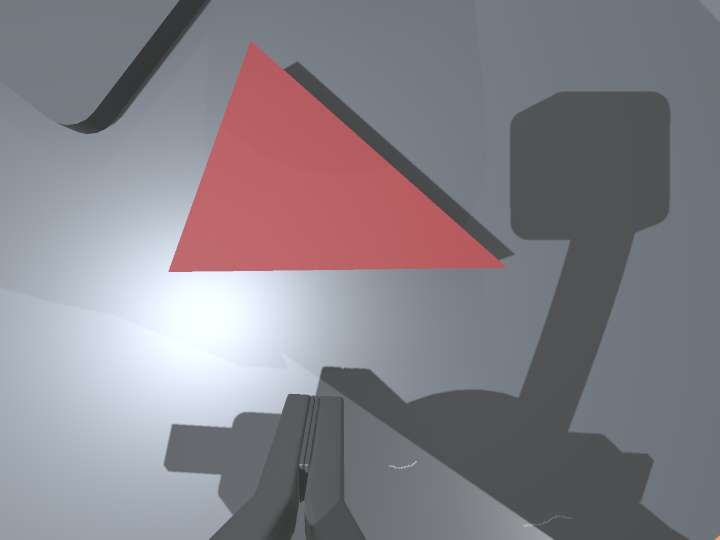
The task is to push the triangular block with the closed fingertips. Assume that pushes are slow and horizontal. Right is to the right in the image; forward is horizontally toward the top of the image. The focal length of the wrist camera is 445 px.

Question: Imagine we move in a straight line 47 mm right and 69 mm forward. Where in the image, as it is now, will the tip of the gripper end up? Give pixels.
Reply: (495, 151)

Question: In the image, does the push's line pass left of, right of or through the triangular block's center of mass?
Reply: Right of it

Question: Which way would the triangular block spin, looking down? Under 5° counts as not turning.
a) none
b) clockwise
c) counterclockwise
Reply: c
